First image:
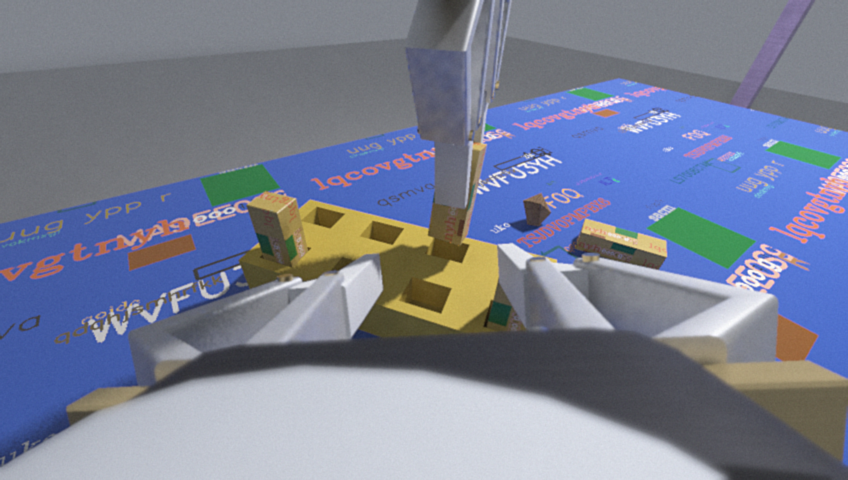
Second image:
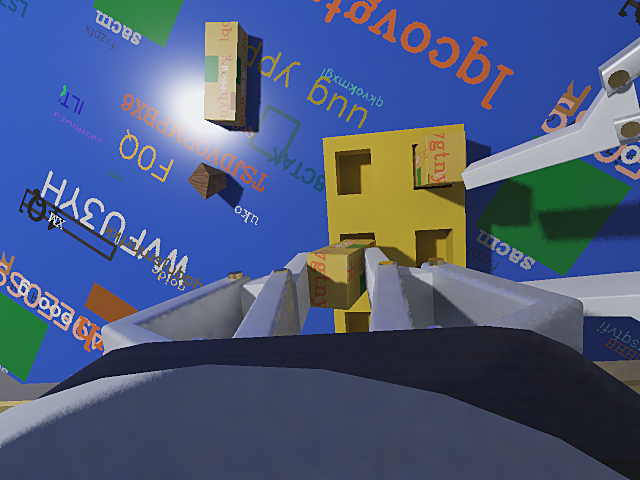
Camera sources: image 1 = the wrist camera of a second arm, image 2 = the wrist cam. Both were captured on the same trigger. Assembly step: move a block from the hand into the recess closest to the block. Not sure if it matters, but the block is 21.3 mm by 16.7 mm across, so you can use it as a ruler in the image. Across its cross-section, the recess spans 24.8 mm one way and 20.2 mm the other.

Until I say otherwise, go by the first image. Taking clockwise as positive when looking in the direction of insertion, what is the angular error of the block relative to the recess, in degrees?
2.5°

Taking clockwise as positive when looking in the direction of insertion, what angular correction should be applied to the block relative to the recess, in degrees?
-2.5°

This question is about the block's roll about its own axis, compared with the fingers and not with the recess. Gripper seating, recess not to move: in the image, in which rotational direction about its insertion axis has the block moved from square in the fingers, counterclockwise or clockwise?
Clockwise

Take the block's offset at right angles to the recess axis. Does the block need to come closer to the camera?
No.

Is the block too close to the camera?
Yes.

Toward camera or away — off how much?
2.2 mm toward the camera.

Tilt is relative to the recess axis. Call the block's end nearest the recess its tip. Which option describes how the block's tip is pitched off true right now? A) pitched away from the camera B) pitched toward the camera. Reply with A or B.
B

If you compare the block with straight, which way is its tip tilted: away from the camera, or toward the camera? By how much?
Toward the camera, 9.3 degrees

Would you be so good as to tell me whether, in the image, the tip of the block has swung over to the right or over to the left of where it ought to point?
It has swung 4.3° over to the left.

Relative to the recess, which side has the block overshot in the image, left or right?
Left

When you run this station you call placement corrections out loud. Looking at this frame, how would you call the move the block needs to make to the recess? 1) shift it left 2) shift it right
2
